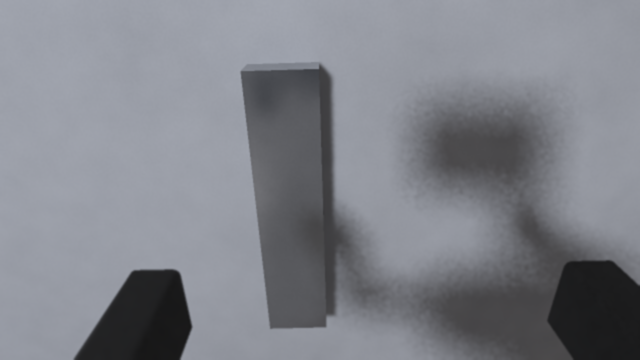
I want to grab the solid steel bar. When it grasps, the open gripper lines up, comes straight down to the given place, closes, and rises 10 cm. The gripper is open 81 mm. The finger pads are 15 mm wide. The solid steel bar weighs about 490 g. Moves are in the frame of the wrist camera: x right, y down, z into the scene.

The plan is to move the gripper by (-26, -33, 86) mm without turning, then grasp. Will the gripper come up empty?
No

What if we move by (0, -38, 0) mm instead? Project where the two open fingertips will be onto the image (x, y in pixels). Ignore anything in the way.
(187, 127) and (553, 119)

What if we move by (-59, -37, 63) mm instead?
(90, 152) and (301, 147)

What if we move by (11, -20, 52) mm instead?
(268, 197) and (497, 192)

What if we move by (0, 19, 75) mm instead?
(248, 290) and (445, 286)

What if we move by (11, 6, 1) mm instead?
(237, 325) and (600, 318)

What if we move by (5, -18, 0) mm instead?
(208, 218) and (575, 210)

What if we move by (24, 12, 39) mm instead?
(302, 300) and (556, 295)
